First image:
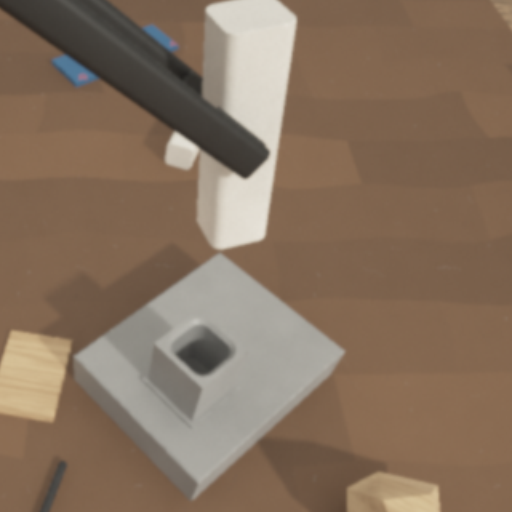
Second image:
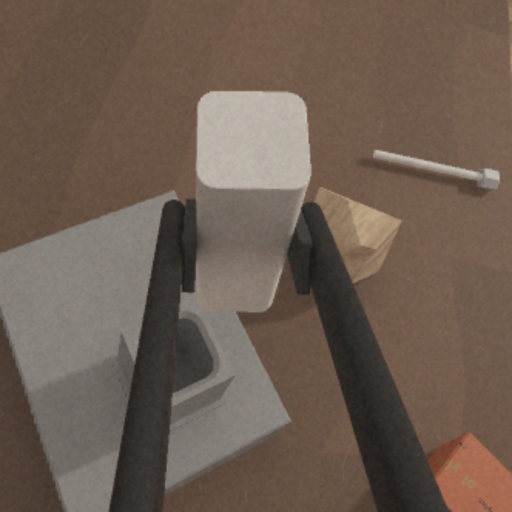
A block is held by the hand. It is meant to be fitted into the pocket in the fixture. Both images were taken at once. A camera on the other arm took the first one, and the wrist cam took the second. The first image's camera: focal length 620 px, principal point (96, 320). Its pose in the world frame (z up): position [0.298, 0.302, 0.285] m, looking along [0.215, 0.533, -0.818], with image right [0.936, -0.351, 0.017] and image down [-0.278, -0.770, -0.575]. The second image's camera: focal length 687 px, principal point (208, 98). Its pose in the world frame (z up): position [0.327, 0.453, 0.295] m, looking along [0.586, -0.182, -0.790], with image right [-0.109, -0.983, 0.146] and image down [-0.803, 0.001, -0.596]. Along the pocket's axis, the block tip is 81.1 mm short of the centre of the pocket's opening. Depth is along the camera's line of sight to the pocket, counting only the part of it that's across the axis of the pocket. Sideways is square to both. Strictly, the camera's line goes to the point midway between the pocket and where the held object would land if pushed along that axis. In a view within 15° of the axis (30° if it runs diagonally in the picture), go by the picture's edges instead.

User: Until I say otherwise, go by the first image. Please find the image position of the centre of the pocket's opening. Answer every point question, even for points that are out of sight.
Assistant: (201, 346)
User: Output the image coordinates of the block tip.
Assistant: (230, 227)
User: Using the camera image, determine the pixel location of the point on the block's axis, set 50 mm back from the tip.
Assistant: (243, 79)
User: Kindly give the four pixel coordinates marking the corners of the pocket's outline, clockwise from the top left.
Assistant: (166, 344), (200, 318), (236, 349), (202, 377)
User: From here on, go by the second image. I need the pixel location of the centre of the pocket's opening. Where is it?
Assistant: (177, 353)
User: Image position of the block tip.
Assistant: (234, 274)
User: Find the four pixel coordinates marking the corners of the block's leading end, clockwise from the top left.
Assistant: (198, 238), (270, 239), (273, 312), (196, 311)
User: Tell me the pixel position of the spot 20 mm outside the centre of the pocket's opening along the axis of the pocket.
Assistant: (184, 333)
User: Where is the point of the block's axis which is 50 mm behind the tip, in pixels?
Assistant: (246, 184)
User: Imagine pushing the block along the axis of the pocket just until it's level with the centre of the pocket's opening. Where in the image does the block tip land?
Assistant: (192, 370)
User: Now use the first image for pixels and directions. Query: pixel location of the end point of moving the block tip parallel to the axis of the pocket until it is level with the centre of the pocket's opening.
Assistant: (193, 358)
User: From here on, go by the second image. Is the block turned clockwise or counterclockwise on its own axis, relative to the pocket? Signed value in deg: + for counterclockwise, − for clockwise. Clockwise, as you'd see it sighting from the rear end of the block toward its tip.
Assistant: -27
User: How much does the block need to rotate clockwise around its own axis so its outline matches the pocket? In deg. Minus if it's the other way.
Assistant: -27
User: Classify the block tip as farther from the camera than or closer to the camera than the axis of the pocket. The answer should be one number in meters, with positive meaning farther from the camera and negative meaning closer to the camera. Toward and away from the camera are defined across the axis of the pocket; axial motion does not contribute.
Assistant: -0.003
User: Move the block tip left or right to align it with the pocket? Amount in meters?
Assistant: left, 0.007 m
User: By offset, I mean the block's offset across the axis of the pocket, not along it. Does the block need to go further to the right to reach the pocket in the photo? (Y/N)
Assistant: N
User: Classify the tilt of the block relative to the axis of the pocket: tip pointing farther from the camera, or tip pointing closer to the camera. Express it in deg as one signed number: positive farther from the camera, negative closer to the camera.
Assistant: 7
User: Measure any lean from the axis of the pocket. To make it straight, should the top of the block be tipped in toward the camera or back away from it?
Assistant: It should be tipped 7 degrees back away from the camera.
